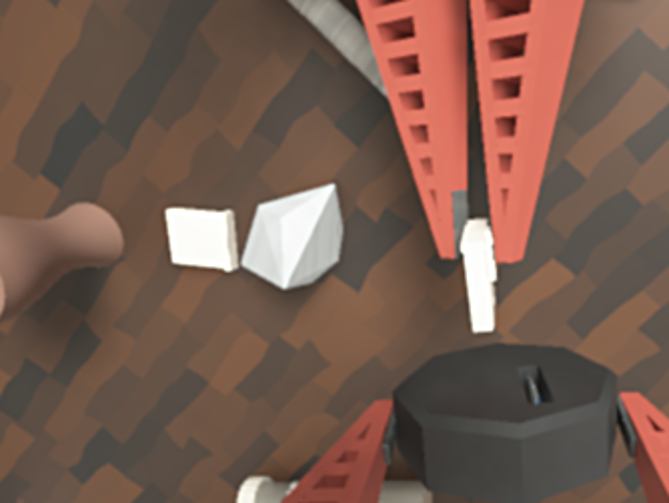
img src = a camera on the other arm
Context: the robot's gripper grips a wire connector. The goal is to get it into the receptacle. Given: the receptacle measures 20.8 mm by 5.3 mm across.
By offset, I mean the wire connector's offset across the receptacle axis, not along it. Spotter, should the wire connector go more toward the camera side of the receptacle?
Yes
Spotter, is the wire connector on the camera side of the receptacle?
No
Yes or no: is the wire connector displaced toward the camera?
No
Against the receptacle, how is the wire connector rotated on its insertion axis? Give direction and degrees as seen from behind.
Clockwise 6°
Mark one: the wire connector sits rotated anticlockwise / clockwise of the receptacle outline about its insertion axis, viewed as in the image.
clockwise
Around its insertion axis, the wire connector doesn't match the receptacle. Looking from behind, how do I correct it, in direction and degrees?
Counter-clockwise by 6°
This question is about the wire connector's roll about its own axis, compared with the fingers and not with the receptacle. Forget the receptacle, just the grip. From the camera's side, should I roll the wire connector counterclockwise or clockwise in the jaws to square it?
clockwise
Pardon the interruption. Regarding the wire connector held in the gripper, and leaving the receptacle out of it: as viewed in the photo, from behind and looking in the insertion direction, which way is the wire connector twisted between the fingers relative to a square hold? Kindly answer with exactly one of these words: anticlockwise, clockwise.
anticlockwise
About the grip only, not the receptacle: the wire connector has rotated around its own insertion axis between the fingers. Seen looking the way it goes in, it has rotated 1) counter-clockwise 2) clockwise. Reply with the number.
1
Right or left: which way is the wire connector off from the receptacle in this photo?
It's off to the left.
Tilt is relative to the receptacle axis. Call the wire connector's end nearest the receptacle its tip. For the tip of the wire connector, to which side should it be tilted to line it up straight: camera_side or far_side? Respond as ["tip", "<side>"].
["tip", "camera_side"]
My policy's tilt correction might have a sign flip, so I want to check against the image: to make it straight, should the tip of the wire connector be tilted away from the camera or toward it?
The tip should be tilted toward the camera.
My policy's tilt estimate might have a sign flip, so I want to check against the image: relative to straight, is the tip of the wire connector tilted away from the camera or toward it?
The tip is tilted away from the camera.
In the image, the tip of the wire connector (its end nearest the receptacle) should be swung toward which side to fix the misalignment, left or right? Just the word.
left
